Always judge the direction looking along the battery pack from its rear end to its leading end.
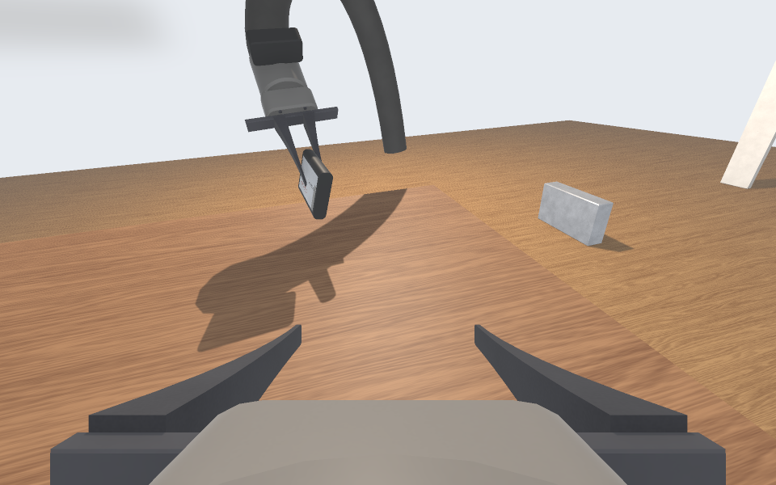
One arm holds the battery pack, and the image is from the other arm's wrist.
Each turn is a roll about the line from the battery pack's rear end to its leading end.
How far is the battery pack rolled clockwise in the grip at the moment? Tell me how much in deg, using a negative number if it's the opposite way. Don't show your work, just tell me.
-19
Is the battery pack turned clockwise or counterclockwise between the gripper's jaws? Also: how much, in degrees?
counterclockwise, 19 degrees
